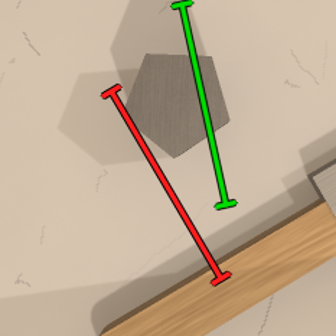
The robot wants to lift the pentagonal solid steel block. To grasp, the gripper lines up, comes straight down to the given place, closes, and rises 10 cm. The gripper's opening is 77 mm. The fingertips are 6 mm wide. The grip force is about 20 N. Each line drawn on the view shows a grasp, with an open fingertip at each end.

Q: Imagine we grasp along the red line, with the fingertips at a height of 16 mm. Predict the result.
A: A finger catches its edge, and pushes it aside.
